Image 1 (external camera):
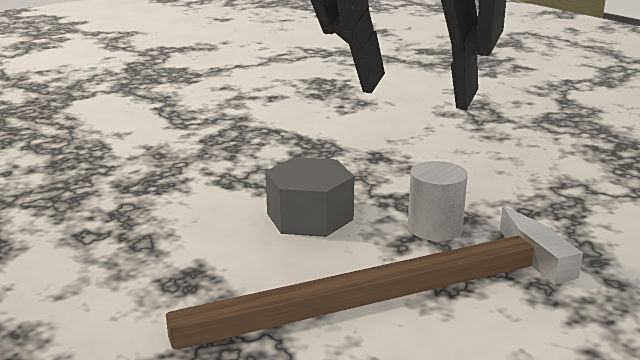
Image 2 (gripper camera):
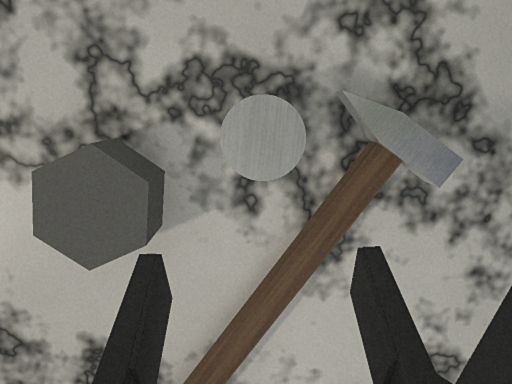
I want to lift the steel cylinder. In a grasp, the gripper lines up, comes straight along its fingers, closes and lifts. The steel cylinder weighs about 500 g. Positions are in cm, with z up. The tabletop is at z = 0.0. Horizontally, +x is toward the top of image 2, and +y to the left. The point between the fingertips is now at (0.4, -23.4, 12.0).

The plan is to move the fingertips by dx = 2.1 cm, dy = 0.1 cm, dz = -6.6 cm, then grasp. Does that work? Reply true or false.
false
